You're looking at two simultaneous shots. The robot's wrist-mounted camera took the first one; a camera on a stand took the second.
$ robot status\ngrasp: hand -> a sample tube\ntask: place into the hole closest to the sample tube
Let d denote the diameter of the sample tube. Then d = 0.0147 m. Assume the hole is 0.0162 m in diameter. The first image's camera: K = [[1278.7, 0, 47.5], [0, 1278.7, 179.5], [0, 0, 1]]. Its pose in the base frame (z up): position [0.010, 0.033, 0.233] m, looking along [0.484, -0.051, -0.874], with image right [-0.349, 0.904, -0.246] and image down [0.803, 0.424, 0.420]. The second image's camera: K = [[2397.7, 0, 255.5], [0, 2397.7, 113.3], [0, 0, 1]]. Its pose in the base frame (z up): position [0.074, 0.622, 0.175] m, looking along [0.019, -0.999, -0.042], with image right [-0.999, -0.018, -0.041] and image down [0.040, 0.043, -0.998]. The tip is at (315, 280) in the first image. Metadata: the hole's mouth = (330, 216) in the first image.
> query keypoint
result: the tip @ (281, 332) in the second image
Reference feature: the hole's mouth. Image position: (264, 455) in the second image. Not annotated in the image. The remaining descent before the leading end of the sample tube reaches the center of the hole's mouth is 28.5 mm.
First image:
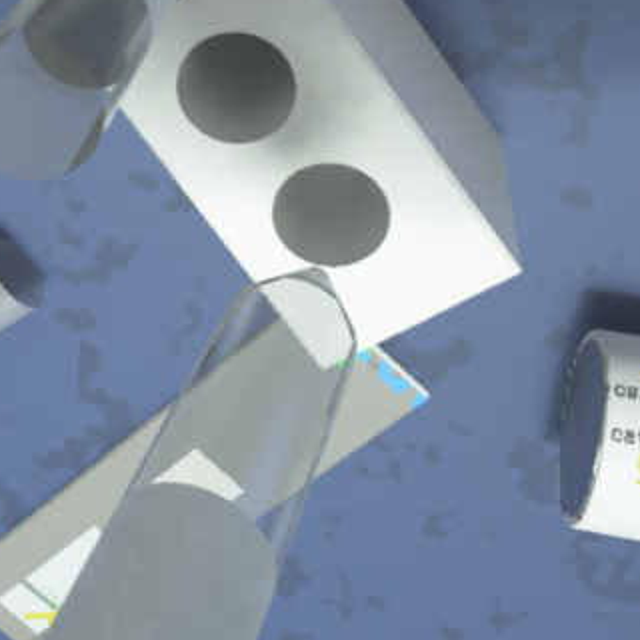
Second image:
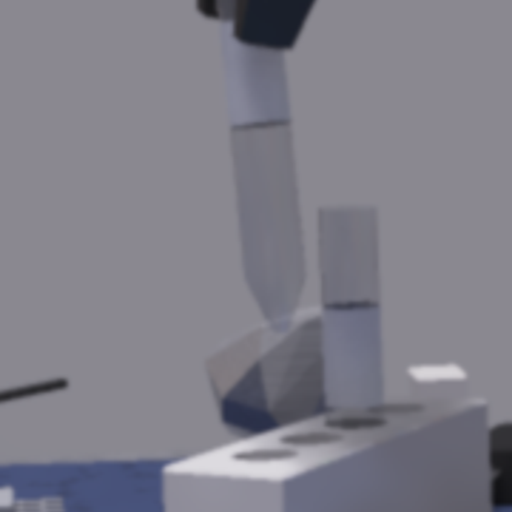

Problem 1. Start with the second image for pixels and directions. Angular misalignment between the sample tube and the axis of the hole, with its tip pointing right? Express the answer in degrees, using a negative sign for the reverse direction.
+3

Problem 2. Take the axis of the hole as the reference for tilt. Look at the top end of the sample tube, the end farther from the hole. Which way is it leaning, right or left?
Left

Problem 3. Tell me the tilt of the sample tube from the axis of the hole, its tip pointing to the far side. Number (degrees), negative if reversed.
-8

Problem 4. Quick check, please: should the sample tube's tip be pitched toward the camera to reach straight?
No

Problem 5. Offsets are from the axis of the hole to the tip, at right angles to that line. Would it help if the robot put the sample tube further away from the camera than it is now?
No

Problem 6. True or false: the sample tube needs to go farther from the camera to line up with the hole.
False
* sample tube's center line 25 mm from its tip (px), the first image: (262, 397)
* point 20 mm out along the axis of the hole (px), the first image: (321, 287)
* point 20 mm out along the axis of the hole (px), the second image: (261, 370)
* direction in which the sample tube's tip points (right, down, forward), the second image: [0.10, 0.99, -0.09]
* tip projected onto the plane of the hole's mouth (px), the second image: (286, 452)
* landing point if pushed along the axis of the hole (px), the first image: (328, 178)

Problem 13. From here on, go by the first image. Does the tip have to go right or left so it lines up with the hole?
right

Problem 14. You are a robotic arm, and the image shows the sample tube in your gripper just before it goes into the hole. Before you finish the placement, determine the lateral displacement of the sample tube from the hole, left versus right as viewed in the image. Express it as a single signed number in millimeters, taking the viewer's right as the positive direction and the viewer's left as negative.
-1 mm
